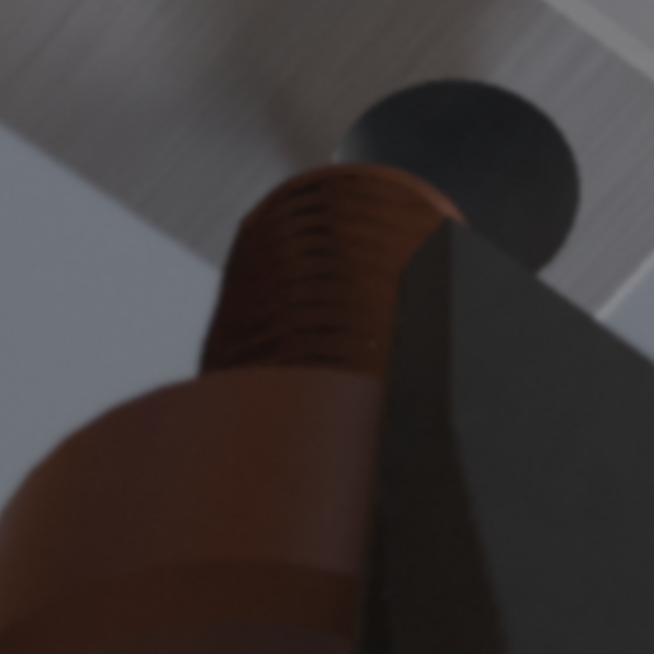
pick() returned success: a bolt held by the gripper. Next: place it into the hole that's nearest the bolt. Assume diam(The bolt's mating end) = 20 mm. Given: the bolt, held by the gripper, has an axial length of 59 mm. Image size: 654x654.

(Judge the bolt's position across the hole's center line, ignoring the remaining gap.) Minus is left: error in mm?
-7.3 mm
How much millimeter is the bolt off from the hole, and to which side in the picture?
7.3 mm to the left
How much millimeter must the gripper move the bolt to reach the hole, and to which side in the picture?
7.3 mm to the right
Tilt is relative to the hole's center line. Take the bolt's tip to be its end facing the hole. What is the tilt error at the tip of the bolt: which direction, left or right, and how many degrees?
Right, 2°
